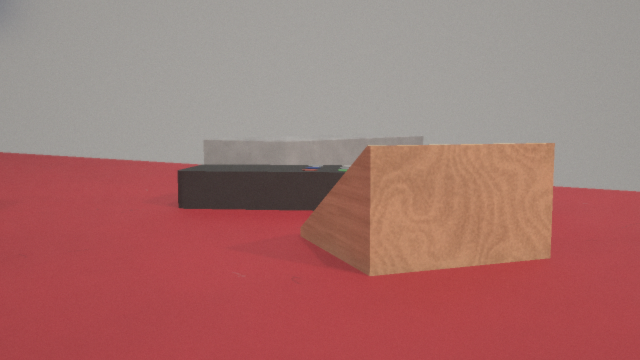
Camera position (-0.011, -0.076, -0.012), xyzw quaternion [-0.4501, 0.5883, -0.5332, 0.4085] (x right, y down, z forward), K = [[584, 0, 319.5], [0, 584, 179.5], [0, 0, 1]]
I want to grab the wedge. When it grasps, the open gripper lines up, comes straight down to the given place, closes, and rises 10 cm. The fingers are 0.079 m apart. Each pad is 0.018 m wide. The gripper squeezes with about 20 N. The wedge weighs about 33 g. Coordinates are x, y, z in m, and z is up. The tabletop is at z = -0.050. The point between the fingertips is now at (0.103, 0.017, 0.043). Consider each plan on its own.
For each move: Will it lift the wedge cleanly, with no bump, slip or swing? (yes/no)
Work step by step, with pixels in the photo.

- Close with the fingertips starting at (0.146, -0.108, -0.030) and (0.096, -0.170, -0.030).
Open fingertips: (283, 188) and (602, 204)
Their height above the table: 0.020 m
Way in: clear.
The fingers overlap it by 0.012 m from their tips.
They meet a corner or a slope.
That's too steep for friction to hold.
Answer: no

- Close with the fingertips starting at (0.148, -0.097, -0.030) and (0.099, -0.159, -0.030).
Open fingertips: (241, 188) and (551, 204)
Their height above the table: 0.020 m
Way in: clear.
The fingers overlap it by 0.012 m from their tips.
They meet a corner or a slope.
That's too steep for friction to hold.
Answer: no
